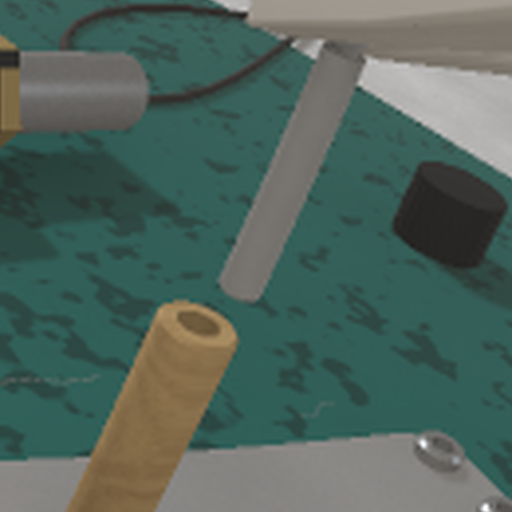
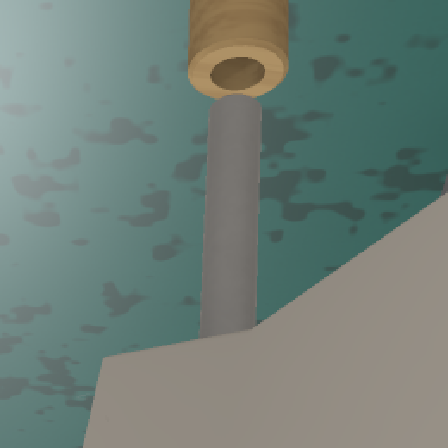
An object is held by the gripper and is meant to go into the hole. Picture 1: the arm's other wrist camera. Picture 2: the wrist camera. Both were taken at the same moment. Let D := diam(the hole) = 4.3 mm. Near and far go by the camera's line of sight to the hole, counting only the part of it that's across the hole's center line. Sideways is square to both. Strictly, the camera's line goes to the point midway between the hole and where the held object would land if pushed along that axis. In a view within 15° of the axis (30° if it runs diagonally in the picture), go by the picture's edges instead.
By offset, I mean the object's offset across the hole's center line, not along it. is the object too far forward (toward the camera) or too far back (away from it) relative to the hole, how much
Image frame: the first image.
too far forward, 1 mm

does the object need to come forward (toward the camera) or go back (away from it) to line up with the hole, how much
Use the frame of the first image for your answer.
back, 1 mm

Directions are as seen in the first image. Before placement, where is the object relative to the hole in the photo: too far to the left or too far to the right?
It's too far to the right.

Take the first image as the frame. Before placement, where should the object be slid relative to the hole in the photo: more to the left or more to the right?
It should be slid more to the left.
